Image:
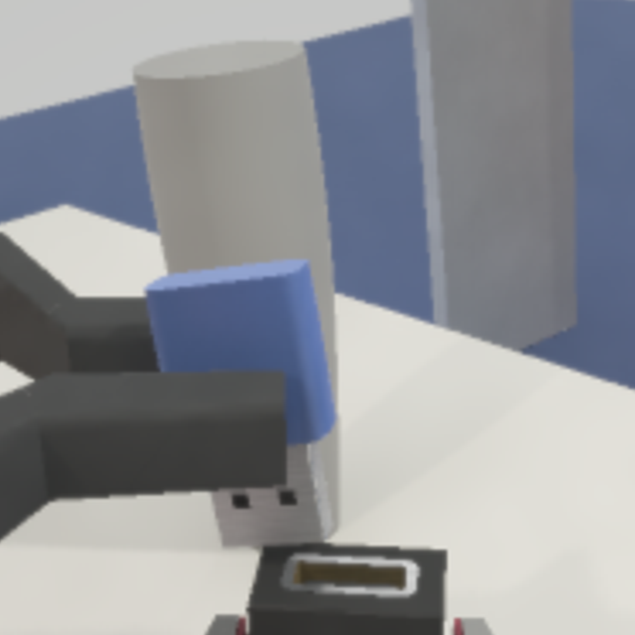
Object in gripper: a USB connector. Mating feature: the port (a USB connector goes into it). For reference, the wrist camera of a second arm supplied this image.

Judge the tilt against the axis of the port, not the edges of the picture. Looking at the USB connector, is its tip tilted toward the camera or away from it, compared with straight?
toward
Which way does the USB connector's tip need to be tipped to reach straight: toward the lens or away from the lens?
Away from the lens, by 9°.
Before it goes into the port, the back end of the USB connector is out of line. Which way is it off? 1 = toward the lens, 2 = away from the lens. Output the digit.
2
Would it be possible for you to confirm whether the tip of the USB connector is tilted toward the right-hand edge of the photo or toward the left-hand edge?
It is tilted toward the right-hand edge.
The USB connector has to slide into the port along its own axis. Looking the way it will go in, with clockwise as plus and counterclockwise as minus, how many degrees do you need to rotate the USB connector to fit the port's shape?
-5°
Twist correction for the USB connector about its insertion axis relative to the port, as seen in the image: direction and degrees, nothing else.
counterclockwise 5°
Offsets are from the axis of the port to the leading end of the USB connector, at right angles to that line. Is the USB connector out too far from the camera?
Yes
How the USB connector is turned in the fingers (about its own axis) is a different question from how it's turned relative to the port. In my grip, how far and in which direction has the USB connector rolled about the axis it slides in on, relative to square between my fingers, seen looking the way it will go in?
13° clockwise
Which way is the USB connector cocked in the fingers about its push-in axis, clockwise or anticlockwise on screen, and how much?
clockwise, 13°
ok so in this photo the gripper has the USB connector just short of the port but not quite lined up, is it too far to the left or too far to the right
too far to the left
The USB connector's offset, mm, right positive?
-8 mm
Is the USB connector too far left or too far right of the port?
left
